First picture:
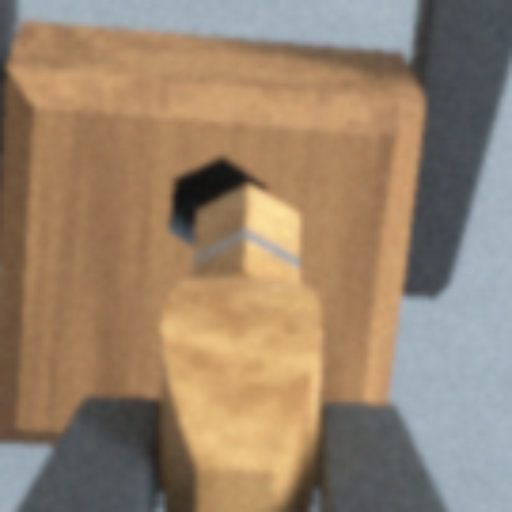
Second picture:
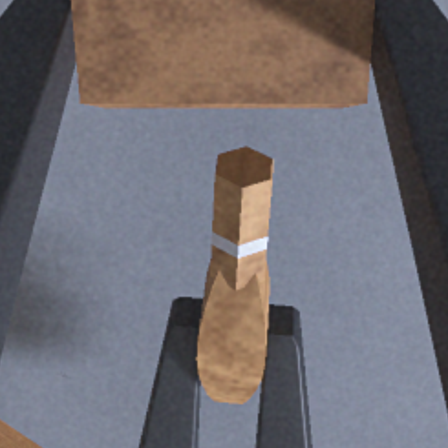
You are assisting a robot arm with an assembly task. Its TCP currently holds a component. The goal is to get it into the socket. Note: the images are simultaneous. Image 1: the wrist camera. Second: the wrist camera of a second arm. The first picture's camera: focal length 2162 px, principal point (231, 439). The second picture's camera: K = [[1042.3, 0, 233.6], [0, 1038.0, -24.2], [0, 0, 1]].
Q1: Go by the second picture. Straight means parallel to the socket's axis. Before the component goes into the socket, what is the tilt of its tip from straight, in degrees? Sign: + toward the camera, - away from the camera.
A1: +2.6°
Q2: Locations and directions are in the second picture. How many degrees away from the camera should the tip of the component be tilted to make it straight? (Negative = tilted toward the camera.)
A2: 2.6°
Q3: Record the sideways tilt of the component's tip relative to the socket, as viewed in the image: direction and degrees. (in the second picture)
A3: Right, 2.6°
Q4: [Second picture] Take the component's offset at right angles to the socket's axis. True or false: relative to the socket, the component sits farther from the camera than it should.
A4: False
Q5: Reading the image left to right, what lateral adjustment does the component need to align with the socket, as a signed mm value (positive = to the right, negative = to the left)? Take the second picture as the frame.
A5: -2 mm
